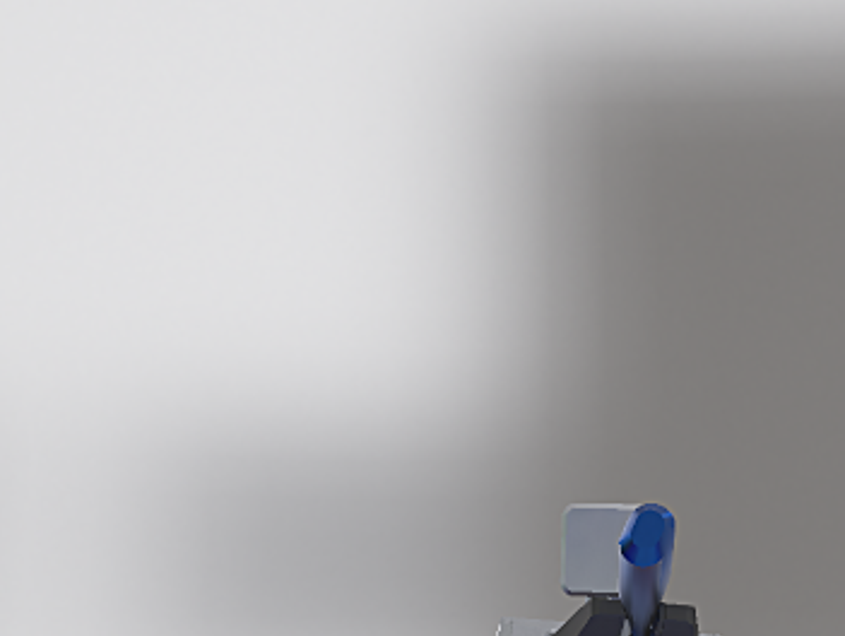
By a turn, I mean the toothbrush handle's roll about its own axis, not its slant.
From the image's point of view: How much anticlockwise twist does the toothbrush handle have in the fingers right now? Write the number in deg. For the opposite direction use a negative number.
-20

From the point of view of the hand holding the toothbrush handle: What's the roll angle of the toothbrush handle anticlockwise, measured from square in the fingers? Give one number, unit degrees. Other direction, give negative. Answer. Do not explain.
20

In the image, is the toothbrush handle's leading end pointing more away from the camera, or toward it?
Toward
